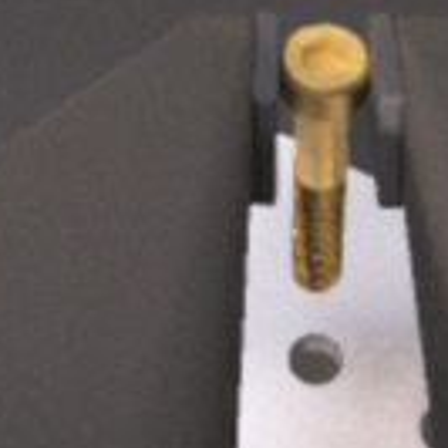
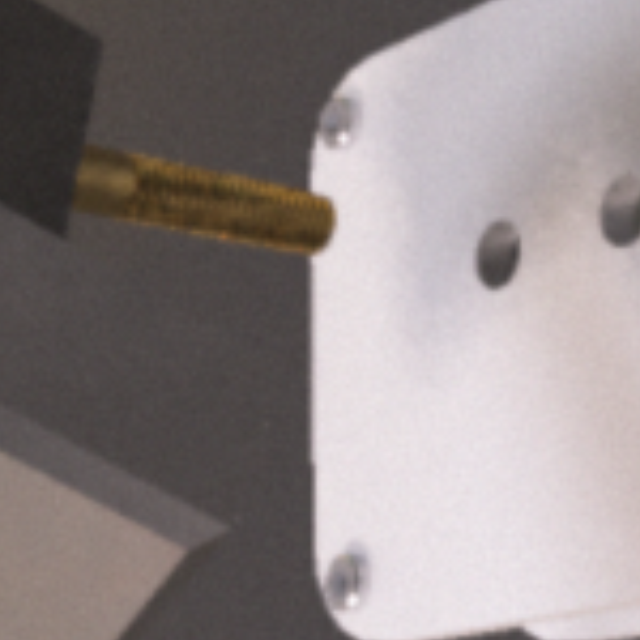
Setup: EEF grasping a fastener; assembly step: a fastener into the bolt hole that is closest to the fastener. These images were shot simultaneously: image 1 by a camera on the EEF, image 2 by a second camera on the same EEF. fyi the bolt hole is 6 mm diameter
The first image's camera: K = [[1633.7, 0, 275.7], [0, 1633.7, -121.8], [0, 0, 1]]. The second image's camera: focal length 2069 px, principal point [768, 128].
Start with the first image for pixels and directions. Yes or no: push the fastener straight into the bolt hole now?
Yes. It's lined up and straight, so guide it straight in.
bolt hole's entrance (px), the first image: [315, 359]
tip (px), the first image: [316, 271]
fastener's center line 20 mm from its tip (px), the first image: [321, 150]
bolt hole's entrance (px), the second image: [498, 254]
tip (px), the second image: [319, 225]
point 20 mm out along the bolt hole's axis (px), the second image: [297, 220]
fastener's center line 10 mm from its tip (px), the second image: [207, 202]
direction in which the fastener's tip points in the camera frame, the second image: [0.68, 0.20, 0.70]
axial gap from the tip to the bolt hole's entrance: 18 mm
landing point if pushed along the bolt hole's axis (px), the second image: [497, 255]
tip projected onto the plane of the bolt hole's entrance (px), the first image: [314, 359]
